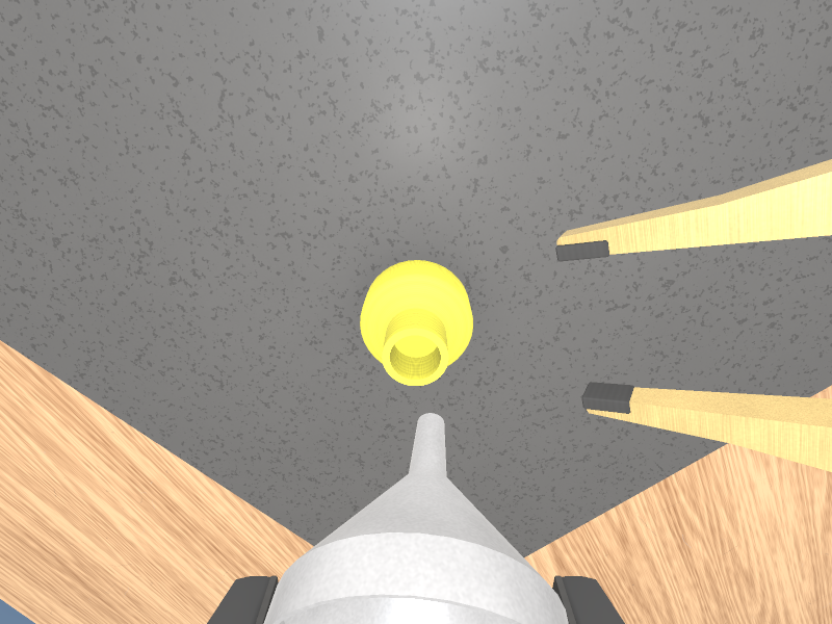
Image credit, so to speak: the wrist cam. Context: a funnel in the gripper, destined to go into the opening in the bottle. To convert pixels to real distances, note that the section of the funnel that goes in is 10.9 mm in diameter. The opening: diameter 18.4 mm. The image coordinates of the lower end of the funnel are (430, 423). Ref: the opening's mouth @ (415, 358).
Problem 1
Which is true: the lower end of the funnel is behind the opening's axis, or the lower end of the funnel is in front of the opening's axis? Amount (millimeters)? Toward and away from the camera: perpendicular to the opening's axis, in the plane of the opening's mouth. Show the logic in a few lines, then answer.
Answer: Tip at (430, 423), opening at (415, 358)
Gap along the axis ≈ 20.5 mm
Pushed straight in, it lands at (430, 387)
Its miss has a component of 28.8 px away from the viewer
Scale that way ≈ 2.33 px/mm
Offset = 28.8 / 2.33 = 12.4 mm
Answer: 12.4 mm behind

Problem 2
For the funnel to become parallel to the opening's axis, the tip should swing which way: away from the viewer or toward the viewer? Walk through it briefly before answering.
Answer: If it were straight, the funnel would be seen about 39° from end-on
It's seen about 43° from end-on
Its tail end leans 43 - 39 = 4° away from the viewer, so its tip points toward the viewer
Answer: away

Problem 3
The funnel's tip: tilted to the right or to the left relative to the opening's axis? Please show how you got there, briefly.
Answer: Tip at (430, 423)
50 mm back along its center line: (420, 582)
If it were straight, that would be at (434, 574)
The difference has a component of 13.5 px to the left
At about 4.57 px/mm, that's 13.5 / 4.57 = 3.0 mm
Its tail end leans asin(3.0 / 50) = 3° that way, so its tip points to the right
Answer: right
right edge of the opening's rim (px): (440, 358)
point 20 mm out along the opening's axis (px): (413, 390)
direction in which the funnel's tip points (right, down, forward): [0.08, -0.47, 0.88]
